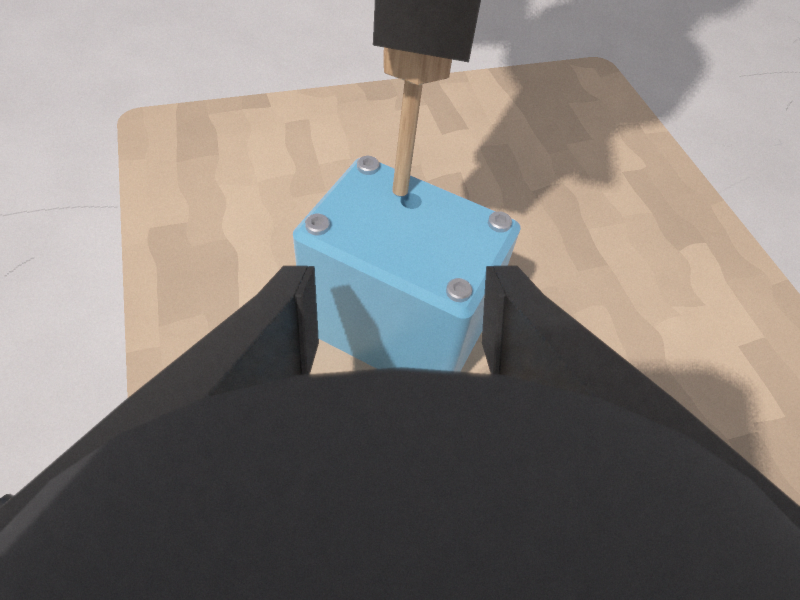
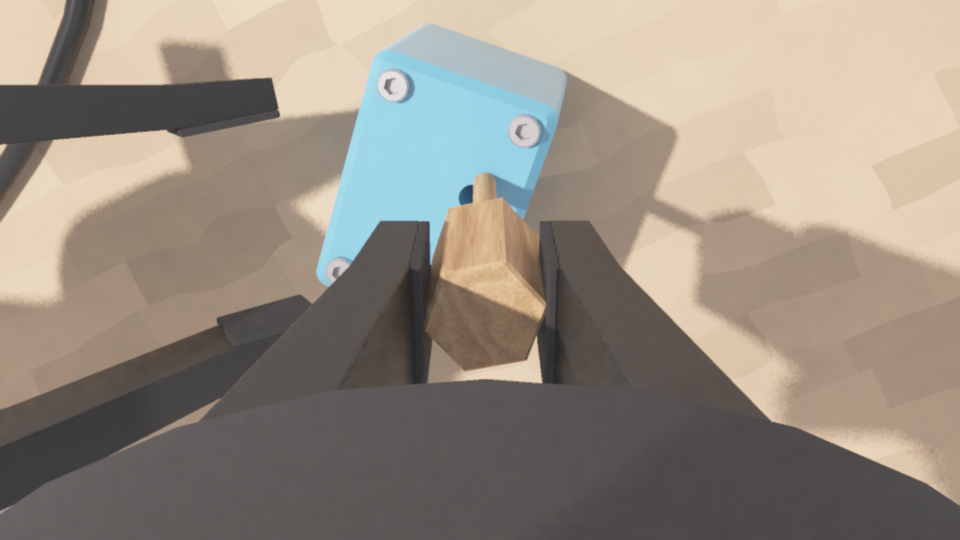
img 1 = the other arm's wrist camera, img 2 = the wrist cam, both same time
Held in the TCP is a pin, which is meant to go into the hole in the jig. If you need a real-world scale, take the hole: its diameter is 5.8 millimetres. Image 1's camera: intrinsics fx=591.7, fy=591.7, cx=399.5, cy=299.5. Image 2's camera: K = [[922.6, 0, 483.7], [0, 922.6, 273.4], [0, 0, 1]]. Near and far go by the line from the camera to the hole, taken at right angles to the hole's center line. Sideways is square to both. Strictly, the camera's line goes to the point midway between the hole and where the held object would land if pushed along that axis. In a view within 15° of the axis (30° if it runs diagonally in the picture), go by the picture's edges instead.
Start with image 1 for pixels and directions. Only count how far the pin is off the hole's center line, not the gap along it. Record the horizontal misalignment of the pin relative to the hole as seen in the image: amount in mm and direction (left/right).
3 mm left
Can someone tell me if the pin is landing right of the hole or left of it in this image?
It's landing left of it.
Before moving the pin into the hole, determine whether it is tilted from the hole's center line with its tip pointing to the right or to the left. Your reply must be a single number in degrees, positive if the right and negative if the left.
-1
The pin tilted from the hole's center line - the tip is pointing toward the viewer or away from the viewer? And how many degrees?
Toward, 7°
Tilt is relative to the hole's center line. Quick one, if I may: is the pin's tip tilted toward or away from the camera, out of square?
Toward
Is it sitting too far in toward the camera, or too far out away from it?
Too far out away from it
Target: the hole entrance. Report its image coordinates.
[411, 200]
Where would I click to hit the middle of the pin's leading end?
[400, 191]
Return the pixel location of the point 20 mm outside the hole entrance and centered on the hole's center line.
[418, 142]
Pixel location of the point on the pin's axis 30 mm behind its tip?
[412, 89]
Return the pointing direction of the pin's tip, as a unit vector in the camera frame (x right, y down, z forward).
[-0.10, 0.66, 0.74]
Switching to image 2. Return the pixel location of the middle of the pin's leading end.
[484, 182]
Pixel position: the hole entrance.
[473, 198]
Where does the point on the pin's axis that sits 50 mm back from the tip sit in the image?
[484, 280]
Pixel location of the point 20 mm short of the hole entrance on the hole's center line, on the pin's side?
[458, 231]
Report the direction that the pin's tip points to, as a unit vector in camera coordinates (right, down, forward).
[0.00, -0.37, 0.93]
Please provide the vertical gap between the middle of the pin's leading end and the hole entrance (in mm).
0 mm
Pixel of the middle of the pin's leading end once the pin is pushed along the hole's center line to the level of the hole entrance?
[484, 182]
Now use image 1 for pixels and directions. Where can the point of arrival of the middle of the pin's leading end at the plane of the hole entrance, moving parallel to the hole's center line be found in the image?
[399, 192]
